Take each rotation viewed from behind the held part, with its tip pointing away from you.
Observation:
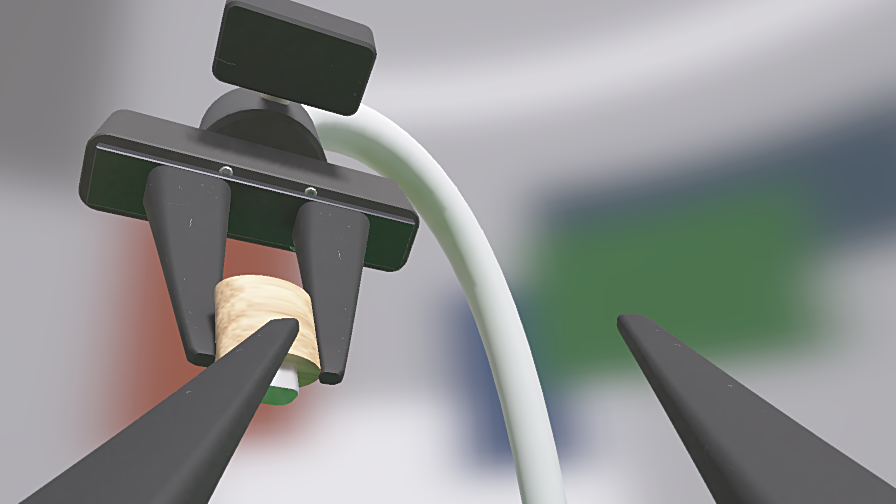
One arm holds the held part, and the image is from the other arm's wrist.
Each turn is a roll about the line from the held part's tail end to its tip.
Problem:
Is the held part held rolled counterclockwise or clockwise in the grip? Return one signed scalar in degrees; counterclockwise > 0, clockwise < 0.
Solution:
13
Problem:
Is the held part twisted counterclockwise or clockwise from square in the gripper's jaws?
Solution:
Counterclockwise
